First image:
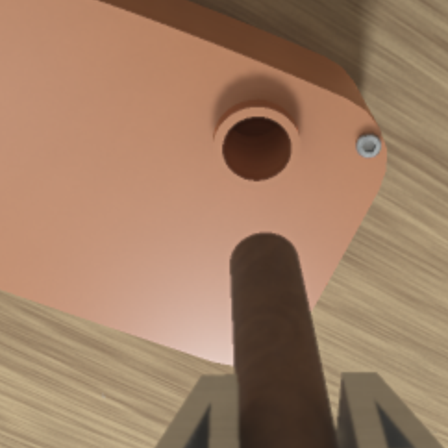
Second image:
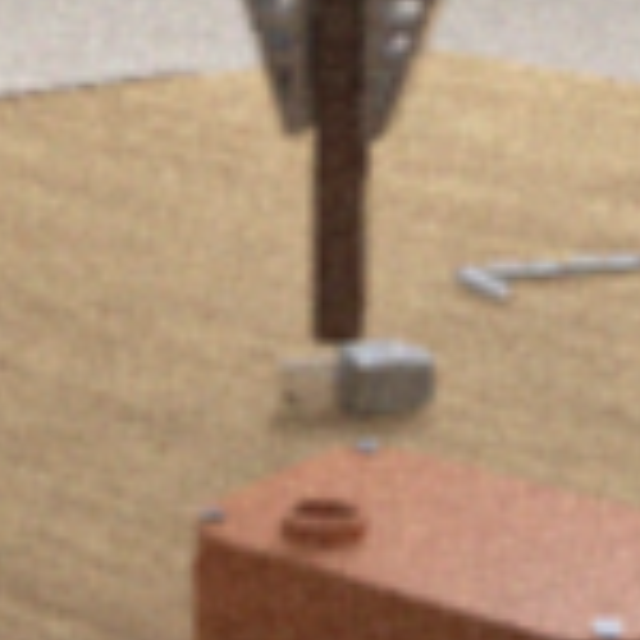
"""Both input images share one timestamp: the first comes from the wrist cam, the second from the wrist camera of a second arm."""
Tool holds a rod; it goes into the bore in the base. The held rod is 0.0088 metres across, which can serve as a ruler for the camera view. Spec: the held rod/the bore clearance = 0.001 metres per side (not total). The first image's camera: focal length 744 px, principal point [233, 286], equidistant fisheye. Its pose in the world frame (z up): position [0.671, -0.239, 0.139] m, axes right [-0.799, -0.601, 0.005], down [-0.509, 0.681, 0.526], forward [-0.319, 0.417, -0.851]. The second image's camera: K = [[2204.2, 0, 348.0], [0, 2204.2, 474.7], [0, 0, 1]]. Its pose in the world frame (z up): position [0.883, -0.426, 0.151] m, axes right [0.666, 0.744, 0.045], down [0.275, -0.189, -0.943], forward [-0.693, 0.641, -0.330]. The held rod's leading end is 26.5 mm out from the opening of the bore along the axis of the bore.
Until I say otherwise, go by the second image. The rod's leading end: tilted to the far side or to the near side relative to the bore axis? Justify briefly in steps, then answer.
If it were straight, the rod would be seen about 74° from end-on
It's seen about 72° from end-on
Its tail end leans 74 - 72 = 2° to the near side, so its leading end points to the far side
Answer: far side

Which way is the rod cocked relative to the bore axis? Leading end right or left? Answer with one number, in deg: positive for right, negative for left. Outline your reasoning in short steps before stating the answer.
Leading end at [337, 339]
50 mm back along its center line: [343, 14]
If it were straight, that would be at [352, 12]
The difference has a component of 8.5 px left
At about 6.8 px/mm, that's 8.5 / 6.8 = 1.2 mm
Its tail end leans asin(1.2 / 50) = 1° that way, so its leading end points right
Answer: 1

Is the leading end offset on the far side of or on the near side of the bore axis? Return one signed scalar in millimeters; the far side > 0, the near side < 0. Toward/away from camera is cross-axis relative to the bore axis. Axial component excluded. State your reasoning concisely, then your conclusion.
The second image: leading end at [337, 339], bore at [324, 510]
The first image: leading end at [264, 261], bore at [257, 149]
Let g be the gap along the axis, d the offset away from the second image's camera, and s the offset to the right in the second image
s ≈ 0.8 mm
In the second image it looks 26.6 mm out along the axis: 0.94 g + 0.35 d = 26.6
In the first image it looks 14.1 mm out along the axis: 0.36 g + 0.93 d + 0.08 s = 14.1
Solving: g = 26.5 mm, d = 4.8 mm
Answer: 4.8

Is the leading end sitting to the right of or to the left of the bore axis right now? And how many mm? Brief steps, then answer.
Leading end at [337, 339], bore at [324, 510]
Gap along the axis ≈ 26.5 mm
Pushed straight in, it lands at [330, 500]
Its miss has a component of 5.3 px right
Scale that way ≈ 6.34 px/mm
Offset = 5.3 / 6.34 = 0.8 mm
Answer: 0.8 mm right

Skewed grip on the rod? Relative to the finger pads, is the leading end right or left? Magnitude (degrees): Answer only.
1° right
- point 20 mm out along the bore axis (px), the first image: [262, 204]
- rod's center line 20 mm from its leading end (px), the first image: [275, 351]
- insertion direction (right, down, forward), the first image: [-0.01, -0.53, 0.85]
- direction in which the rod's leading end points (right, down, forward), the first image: [-0.02, -0.49, 0.87]
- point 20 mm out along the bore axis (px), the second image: [329, 388]
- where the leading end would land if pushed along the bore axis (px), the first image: [257, 178]
